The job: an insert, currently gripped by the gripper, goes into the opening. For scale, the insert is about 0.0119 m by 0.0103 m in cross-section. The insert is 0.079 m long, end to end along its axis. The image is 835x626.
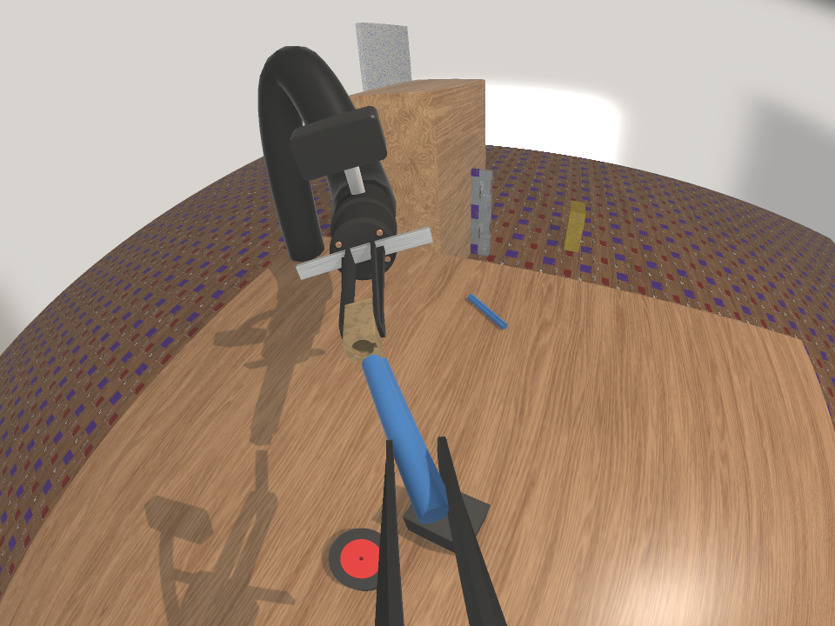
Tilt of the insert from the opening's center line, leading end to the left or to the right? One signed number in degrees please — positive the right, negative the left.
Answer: -11
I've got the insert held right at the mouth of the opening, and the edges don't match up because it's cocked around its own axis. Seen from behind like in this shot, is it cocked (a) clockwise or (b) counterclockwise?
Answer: a
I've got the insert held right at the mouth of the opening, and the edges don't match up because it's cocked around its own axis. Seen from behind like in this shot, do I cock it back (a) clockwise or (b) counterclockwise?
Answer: b
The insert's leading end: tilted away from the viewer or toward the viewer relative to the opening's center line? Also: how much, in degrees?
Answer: 1 degree away
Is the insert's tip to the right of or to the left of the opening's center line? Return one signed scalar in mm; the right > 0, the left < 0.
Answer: +4.4
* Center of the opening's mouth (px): (362, 349)
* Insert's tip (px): (372, 363)
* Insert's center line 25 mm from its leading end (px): (386, 400)
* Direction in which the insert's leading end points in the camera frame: [-0.33, -0.49, 0.81]
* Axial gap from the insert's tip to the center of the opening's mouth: 12.2 mm
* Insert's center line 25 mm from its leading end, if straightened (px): (375, 403)
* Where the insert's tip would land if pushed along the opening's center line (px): (371, 347)
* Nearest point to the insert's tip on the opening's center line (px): (363, 365)
